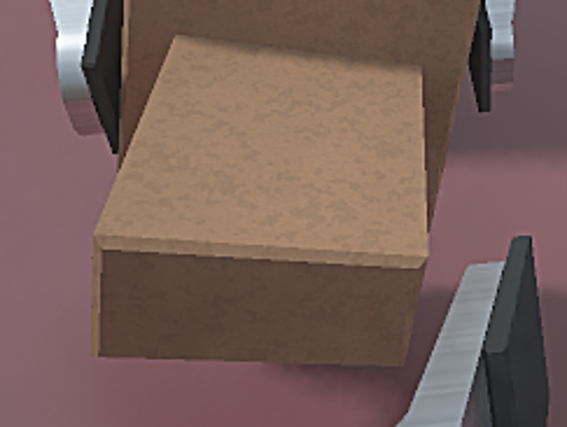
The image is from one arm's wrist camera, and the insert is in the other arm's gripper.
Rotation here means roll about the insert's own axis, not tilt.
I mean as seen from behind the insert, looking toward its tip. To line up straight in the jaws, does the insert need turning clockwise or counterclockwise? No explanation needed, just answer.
Clockwise
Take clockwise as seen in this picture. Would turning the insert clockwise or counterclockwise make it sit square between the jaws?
Counterclockwise
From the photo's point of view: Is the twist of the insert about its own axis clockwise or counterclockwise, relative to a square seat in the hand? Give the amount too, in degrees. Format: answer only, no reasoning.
13 degrees clockwise
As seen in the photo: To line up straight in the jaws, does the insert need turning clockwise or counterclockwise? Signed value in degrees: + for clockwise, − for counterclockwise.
-13
